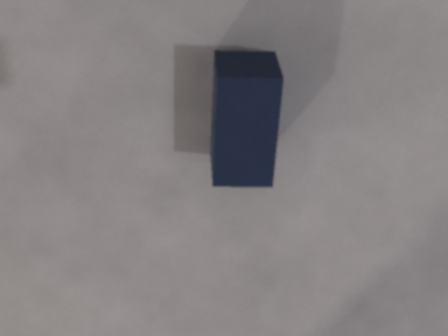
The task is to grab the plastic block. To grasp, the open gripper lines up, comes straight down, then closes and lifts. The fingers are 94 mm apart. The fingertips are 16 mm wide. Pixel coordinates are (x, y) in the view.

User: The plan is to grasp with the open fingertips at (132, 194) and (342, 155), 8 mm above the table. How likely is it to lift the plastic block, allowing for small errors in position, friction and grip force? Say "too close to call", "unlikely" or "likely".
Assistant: too close to call
